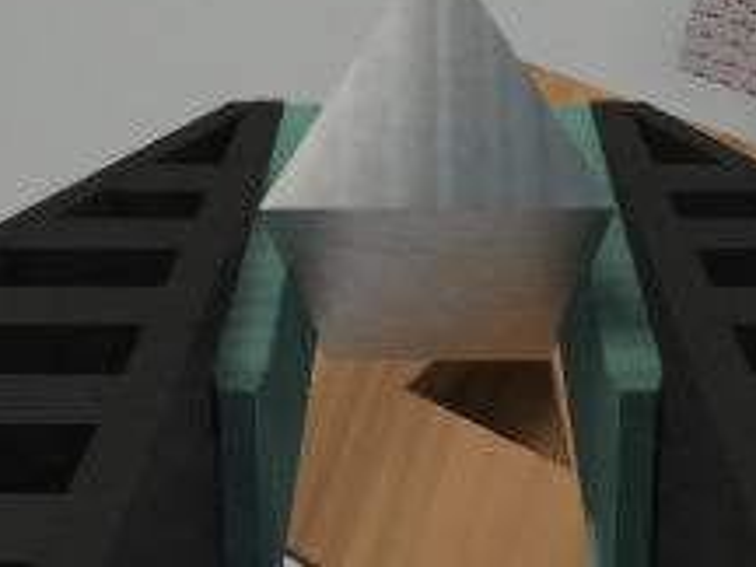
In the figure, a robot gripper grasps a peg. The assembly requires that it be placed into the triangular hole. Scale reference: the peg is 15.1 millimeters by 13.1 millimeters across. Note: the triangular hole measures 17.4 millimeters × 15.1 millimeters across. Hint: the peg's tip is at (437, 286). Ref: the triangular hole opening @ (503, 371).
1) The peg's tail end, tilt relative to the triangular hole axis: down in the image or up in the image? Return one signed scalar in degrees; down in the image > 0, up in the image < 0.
1
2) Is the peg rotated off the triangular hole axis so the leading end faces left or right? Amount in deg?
left, 5°
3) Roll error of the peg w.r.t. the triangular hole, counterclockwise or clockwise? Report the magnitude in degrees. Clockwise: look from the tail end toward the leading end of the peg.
counterclockwise, 23°
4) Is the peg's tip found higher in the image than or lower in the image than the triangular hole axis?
lower
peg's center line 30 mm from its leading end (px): (437, 127)
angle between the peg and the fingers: 52°
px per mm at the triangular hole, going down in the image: 11.8
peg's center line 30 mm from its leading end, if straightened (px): (378, 119)
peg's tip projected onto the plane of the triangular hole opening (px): (474, 392)
